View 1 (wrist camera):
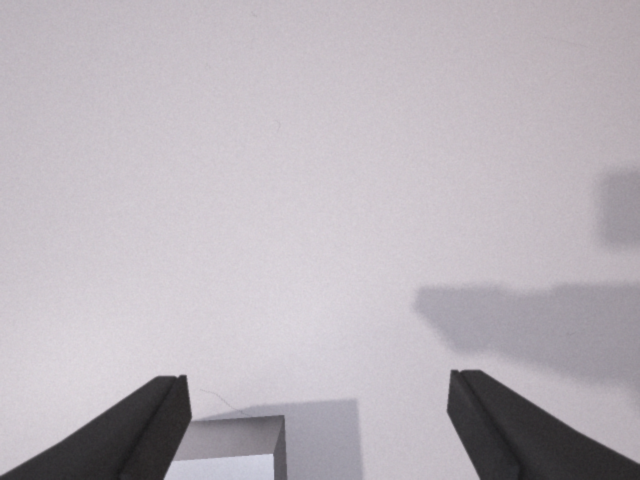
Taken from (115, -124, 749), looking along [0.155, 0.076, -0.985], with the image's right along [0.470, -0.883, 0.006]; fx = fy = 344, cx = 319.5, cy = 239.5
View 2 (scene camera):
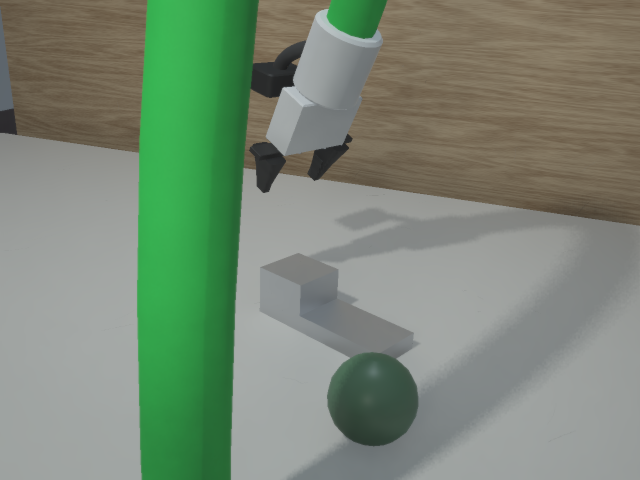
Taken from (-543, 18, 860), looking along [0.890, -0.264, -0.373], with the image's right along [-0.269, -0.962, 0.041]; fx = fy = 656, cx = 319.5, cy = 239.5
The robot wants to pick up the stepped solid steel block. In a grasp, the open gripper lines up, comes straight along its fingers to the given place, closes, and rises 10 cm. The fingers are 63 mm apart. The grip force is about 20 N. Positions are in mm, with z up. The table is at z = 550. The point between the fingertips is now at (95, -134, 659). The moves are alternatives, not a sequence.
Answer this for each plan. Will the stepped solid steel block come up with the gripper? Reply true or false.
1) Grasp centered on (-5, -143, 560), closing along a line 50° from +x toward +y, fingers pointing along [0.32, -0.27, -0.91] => false
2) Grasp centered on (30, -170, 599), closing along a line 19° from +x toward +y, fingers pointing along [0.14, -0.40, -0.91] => false
